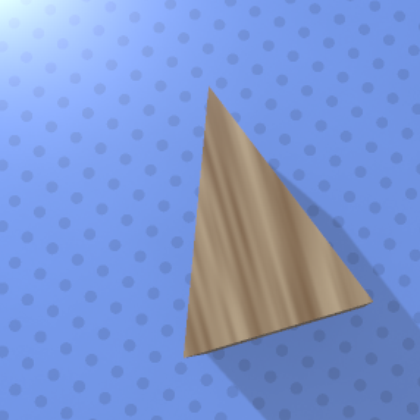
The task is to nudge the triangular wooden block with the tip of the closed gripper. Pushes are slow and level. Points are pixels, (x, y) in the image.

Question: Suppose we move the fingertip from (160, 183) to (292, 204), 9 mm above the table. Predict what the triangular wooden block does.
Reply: It slides, and turns clockwise by about 55° (seen from above).
